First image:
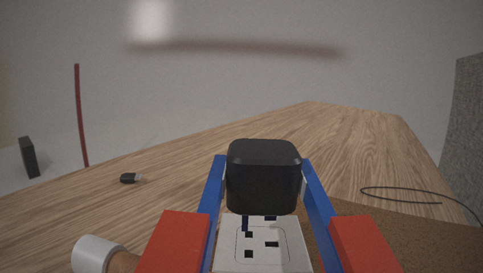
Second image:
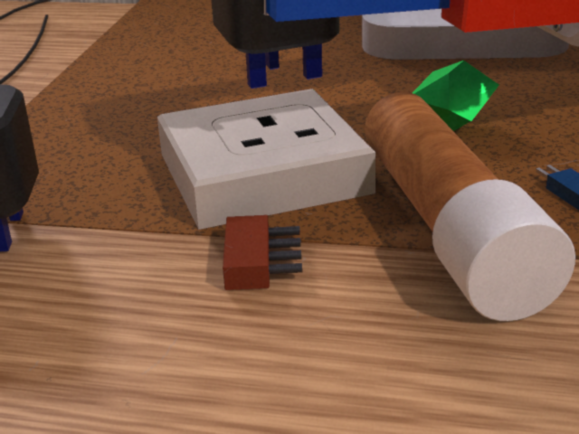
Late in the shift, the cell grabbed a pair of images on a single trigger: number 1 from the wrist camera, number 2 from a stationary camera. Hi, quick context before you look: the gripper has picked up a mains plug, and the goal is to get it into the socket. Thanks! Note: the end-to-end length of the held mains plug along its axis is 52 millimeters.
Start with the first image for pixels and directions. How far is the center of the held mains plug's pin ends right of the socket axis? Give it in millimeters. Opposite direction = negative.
-3.8
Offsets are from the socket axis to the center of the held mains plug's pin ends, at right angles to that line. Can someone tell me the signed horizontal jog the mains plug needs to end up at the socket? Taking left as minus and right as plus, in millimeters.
+3.8 mm
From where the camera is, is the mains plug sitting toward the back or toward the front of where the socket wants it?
front
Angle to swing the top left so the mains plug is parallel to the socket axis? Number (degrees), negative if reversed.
-1
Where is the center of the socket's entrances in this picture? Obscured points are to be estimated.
(261, 244)
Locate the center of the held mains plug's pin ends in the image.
(259, 219)
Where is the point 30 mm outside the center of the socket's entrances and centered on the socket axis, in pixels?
(265, 211)
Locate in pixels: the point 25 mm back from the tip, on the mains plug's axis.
(261, 187)
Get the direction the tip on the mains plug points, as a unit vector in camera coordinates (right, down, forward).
[-0.02, 0.96, 0.28]
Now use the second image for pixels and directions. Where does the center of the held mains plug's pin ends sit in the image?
(277, 72)
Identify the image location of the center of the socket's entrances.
(272, 128)
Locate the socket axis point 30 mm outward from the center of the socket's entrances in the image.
(268, 57)
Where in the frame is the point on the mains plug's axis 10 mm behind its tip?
(276, 47)
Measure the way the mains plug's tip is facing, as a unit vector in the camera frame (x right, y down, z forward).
[0.04, 0.85, 0.52]
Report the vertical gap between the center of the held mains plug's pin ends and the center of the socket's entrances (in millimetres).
24.8
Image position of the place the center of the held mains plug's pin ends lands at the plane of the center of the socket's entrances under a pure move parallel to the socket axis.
(280, 131)
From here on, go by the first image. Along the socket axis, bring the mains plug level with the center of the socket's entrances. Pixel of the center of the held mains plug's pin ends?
(256, 245)
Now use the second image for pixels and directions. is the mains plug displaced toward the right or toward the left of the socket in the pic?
toward the right
